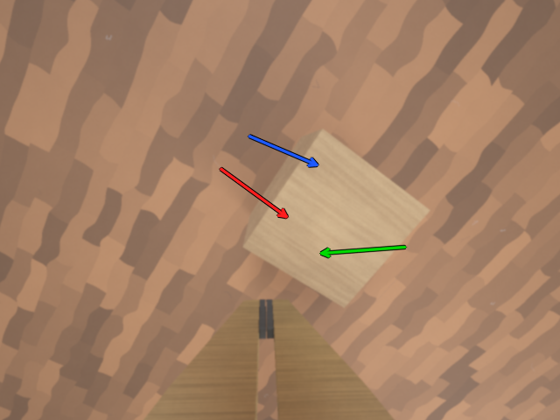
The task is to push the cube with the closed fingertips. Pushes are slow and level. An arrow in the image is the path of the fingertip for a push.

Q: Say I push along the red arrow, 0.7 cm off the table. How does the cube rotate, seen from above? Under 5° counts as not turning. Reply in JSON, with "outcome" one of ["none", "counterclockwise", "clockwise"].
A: {"outcome": "counterclockwise"}
